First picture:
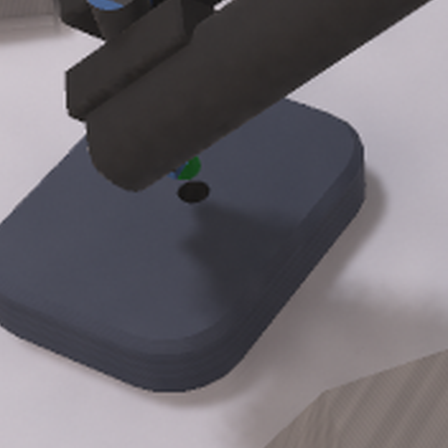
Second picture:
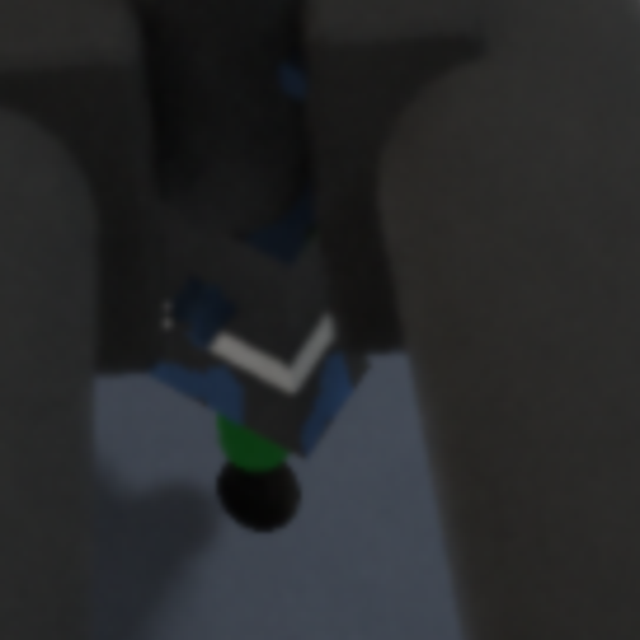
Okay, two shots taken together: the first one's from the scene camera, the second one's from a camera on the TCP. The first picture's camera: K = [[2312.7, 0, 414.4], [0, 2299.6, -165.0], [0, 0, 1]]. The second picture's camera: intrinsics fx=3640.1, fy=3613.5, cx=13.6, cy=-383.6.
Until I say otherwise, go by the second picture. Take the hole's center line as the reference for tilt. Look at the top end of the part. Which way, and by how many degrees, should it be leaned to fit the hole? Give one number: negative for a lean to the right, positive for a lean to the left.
-16°
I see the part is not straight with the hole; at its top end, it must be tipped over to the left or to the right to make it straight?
It must be tipped to the right.
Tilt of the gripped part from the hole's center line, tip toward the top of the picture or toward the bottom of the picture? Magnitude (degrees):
Down, 7 degrees
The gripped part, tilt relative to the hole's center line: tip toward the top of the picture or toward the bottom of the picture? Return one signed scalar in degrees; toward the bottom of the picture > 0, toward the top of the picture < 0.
7
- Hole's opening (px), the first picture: (193, 191)
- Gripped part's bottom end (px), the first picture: (186, 168)
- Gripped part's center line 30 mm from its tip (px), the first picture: (134, 38)
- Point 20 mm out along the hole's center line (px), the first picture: (179, 72)
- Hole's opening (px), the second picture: (258, 490)
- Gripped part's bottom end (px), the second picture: (257, 437)
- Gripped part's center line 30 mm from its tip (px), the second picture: (224, 73)
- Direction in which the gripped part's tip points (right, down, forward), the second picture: [0.09, 0.66, 0.74]
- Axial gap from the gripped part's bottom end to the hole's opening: 5.5 mm
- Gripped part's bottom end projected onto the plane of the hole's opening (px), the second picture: (229, 480)
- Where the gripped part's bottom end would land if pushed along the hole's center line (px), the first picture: (190, 199)
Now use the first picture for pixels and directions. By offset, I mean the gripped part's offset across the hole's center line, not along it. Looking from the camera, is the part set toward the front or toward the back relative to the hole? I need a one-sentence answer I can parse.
It is set toward the front.
